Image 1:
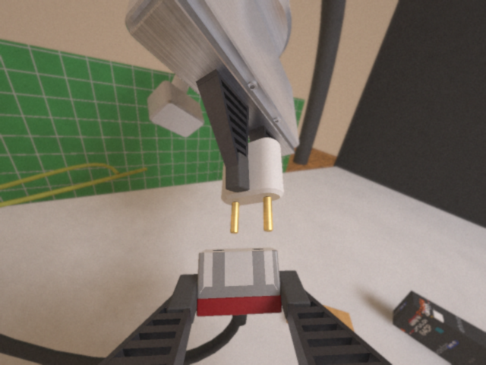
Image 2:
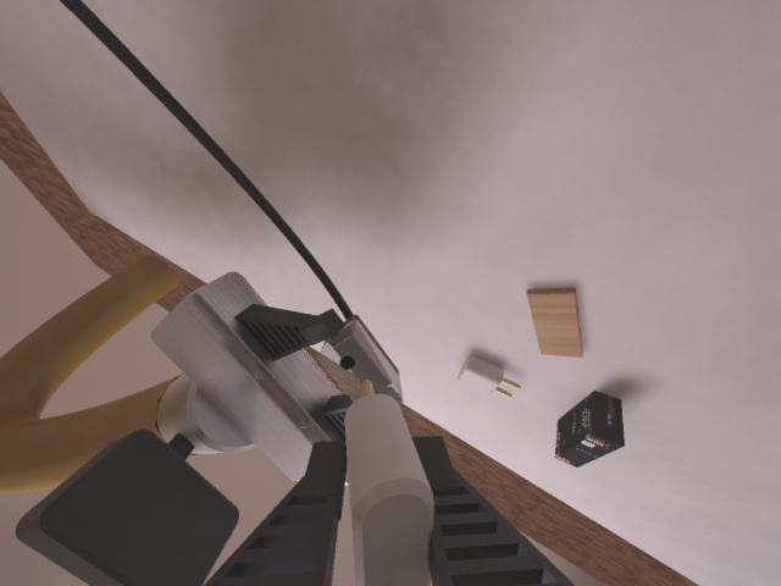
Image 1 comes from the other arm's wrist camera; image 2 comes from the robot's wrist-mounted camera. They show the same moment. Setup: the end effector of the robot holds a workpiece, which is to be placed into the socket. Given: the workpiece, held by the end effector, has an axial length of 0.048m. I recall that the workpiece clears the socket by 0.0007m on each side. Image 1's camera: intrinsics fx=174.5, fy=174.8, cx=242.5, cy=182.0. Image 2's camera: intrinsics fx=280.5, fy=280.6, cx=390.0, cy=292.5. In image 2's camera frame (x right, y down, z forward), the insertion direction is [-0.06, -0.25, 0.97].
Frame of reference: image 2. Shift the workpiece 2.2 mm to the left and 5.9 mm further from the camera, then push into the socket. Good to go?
No. That move goes the wrong way. Tilt the workpiece's back end 8° to the left and 2° further from the camera, pivoting on its leading end. Turn it 33° anticlockwise, as seen from its back end. Shift the workpiece 2.2 mm to the left and 5.9 mm nearer to the camera. Then slide it straight in.
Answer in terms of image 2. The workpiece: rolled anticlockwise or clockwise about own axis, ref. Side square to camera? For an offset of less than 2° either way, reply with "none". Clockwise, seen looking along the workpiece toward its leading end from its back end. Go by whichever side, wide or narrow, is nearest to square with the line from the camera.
clockwise
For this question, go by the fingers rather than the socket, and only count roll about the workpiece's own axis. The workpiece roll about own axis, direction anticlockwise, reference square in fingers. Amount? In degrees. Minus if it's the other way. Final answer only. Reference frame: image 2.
0
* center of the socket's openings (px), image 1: (238, 249)
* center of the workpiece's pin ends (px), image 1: (250, 232)
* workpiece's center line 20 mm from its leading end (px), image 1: (250, 193)
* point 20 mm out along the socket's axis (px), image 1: (237, 208)
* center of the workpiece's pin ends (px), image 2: (366, 408)
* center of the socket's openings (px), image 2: (362, 381)
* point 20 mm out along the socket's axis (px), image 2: (359, 417)
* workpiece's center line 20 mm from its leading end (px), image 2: (375, 450)
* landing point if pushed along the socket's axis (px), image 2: (367, 395)
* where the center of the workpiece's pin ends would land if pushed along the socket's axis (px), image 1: (251, 249)
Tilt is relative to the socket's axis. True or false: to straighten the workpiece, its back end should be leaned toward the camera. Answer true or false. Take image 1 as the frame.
true
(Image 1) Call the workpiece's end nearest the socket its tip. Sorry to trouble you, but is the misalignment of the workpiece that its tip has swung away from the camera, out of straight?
No
